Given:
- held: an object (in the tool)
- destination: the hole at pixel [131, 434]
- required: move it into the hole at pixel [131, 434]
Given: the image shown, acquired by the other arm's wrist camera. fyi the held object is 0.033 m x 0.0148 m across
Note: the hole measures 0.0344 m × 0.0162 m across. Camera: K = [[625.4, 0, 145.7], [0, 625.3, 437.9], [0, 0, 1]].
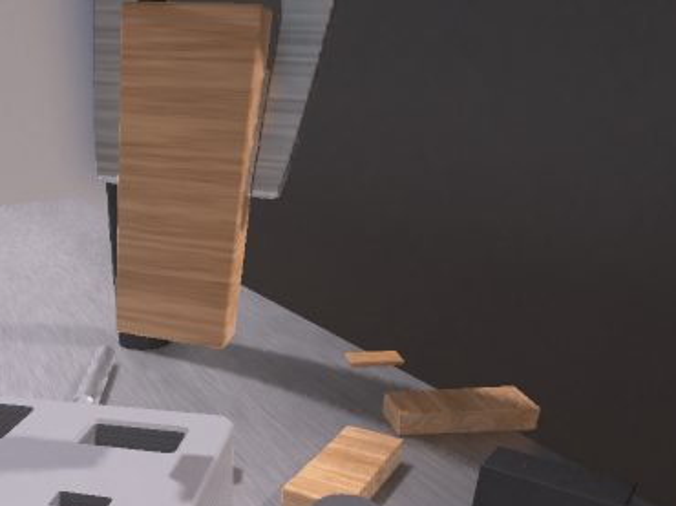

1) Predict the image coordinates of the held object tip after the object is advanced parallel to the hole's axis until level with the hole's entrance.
(180, 446)

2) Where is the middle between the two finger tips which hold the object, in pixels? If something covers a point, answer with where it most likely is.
(185, 189)

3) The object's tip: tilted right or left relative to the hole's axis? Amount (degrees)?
Left, 6°

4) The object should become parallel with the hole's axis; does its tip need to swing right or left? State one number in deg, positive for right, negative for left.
6

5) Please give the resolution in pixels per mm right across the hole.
2.9

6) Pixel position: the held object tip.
(175, 332)

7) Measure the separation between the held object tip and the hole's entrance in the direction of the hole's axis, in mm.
38.6 mm

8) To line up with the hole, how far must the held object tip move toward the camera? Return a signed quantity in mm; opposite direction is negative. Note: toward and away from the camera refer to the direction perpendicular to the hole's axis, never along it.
-10.9

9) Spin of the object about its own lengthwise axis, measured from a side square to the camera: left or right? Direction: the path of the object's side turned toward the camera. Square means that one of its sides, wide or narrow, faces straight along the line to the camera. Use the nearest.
Left

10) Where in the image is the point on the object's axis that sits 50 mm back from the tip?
(188, 147)

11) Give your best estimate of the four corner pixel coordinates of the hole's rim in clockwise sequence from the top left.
(94, 419), (186, 428), (172, 451), (75, 440)

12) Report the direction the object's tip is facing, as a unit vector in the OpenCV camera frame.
[-0.04, 0.86, 0.50]

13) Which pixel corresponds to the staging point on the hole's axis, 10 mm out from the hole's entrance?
(129, 408)

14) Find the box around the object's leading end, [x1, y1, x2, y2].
[117, 317, 232, 349]

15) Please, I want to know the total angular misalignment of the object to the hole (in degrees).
7°
